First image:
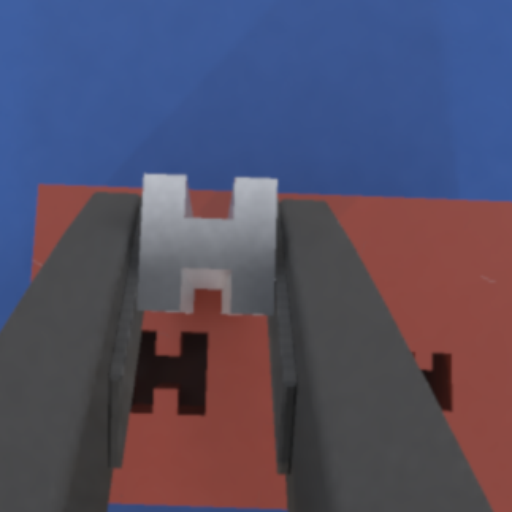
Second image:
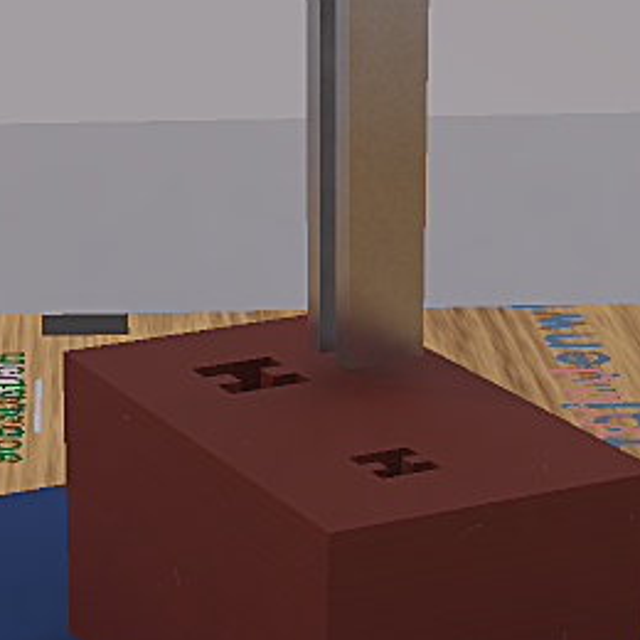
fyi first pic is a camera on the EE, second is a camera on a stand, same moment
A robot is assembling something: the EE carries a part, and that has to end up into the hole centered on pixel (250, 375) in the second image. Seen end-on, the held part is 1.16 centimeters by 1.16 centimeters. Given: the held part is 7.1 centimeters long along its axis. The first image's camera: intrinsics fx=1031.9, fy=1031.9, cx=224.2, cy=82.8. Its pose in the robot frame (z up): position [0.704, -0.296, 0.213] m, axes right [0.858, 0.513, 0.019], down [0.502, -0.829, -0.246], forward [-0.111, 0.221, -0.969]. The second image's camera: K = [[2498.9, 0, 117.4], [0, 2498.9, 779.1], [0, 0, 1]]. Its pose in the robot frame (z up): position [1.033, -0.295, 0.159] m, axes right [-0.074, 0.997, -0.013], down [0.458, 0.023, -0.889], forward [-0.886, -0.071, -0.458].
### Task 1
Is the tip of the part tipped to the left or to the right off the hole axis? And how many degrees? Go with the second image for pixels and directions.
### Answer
Right, 2°
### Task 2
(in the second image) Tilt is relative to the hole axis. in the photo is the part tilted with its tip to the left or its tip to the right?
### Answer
right
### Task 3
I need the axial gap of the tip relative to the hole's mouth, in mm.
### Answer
3.0 mm
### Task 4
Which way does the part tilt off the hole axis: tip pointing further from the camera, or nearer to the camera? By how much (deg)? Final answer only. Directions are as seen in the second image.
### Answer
Further, 1°
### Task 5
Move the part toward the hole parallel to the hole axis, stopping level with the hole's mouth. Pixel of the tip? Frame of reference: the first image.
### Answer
x=208, y=275
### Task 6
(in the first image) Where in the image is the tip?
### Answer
x=208, y=274
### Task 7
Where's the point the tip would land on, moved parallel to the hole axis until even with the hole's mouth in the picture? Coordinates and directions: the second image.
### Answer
x=364, y=371
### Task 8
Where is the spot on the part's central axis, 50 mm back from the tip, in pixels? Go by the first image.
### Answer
x=208, y=256
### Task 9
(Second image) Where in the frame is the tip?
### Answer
x=364, y=350
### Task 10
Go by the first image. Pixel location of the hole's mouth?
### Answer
x=166, y=372
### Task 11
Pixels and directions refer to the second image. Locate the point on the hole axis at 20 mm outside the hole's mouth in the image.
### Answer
x=252, y=231
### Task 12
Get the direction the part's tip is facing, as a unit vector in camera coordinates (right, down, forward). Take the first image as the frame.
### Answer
[-0.01, 0.22, 0.98]
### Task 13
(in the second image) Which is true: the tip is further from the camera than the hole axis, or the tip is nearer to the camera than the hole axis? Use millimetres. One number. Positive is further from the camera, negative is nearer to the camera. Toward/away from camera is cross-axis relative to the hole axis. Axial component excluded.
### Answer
+2.0
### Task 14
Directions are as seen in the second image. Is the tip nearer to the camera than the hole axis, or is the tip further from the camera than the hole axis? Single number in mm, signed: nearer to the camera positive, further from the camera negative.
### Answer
-2.0
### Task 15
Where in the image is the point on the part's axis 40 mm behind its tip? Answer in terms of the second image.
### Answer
x=366, y=54
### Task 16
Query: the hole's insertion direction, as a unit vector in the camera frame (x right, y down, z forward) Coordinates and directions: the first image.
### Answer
[-0.02, 0.25, 0.97]
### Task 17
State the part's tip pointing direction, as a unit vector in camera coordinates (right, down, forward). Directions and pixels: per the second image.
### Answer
[0.04, 0.88, 0.46]
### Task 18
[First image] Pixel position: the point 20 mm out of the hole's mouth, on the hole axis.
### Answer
x=161, y=375
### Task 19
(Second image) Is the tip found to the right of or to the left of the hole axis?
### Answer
Right
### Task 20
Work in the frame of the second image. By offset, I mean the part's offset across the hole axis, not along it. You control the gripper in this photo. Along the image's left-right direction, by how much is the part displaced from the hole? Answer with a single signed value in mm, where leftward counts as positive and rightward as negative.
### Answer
-15.6 mm
